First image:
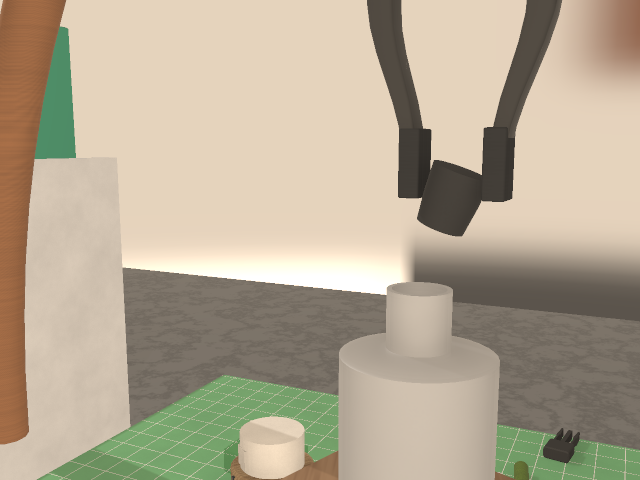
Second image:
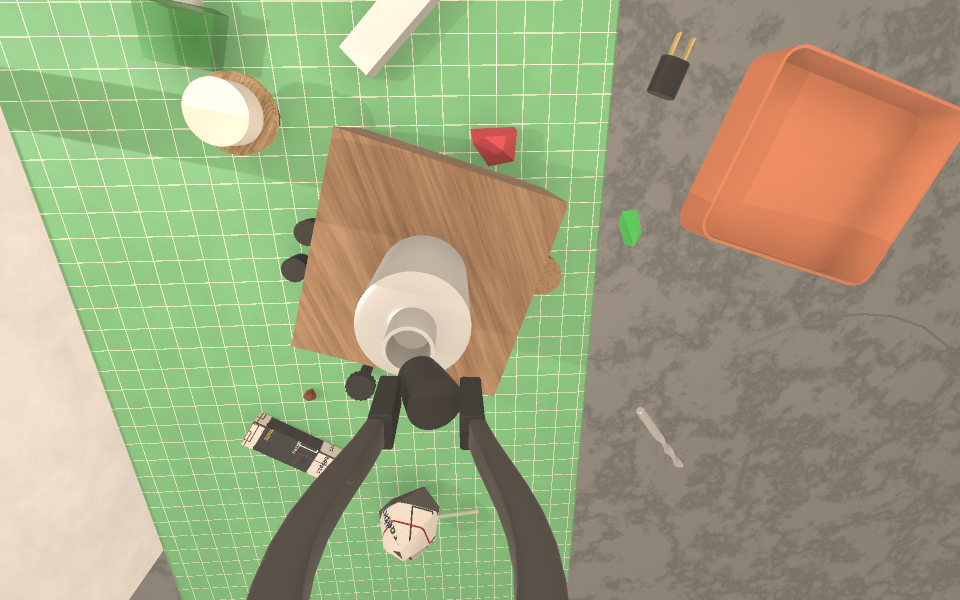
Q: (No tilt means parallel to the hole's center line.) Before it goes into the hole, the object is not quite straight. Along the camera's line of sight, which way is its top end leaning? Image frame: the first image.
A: Toward the camera

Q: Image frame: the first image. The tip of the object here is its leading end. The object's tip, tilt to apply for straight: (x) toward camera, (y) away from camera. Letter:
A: x

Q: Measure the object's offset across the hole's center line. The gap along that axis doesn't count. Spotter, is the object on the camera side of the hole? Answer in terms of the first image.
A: Yes

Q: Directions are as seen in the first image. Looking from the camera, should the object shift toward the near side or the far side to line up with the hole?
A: Far side

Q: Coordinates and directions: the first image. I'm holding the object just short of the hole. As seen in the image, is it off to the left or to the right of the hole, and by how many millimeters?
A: To the right, 7.3 mm

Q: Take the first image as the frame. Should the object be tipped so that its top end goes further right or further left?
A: left
